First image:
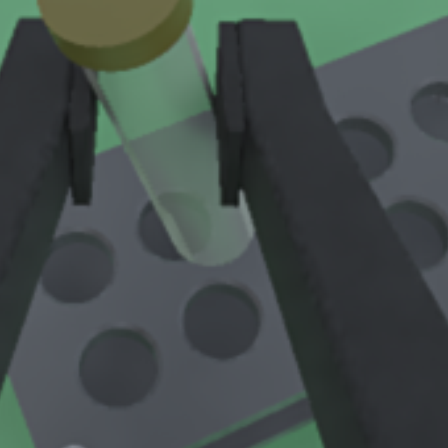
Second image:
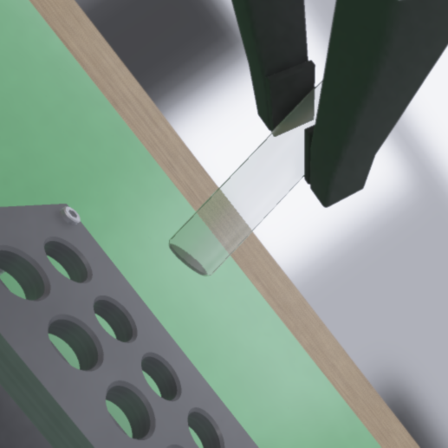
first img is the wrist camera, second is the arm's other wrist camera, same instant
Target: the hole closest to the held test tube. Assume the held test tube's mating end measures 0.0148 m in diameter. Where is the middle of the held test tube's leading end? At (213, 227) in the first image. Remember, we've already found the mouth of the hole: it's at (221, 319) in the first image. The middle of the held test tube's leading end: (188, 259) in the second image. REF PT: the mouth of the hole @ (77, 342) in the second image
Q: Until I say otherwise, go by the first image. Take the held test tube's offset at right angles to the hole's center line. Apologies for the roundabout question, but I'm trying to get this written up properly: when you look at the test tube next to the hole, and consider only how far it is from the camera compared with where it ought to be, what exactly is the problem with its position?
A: It's too far from the camera
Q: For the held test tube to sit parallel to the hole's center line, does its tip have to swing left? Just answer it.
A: Yes
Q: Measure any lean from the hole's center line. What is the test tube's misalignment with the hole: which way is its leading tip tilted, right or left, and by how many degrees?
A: Right, 12 degrees
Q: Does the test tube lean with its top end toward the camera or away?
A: toward
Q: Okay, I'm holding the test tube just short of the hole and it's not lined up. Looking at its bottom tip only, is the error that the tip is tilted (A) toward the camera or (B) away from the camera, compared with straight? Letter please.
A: B
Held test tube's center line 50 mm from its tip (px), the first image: (154, 87)
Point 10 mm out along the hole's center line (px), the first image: (224, 302)
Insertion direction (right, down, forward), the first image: [-0.01, 0.54, 0.84]
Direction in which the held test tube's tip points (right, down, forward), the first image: [0.20, 0.52, 0.83]
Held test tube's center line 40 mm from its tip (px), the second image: (289, 153)
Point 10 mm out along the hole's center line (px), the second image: (109, 319)
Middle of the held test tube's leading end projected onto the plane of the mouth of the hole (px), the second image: (87, 332)
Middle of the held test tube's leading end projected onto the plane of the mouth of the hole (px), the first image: (205, 292)
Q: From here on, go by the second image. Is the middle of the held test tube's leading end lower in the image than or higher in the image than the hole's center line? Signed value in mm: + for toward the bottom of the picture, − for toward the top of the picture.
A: -0.4
